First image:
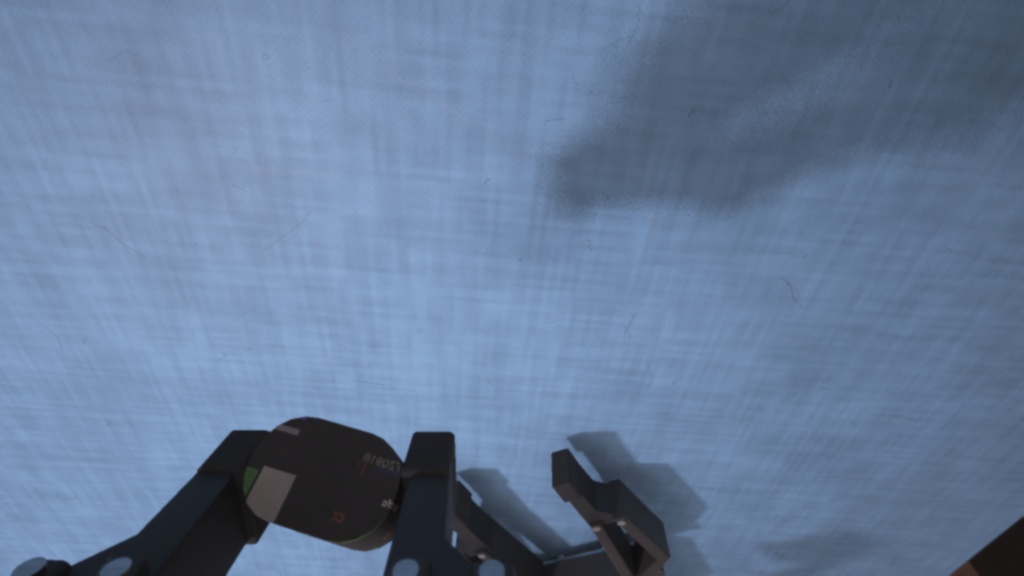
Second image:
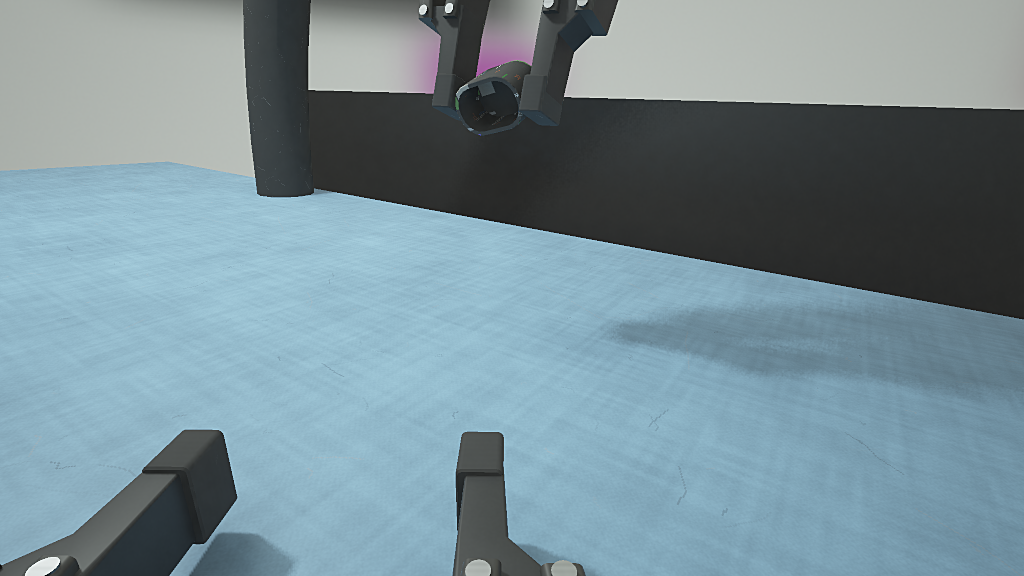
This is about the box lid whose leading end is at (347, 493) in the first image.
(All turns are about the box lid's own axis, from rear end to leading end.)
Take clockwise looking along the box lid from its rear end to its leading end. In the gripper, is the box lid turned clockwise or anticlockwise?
clockwise
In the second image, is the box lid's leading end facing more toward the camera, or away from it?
toward
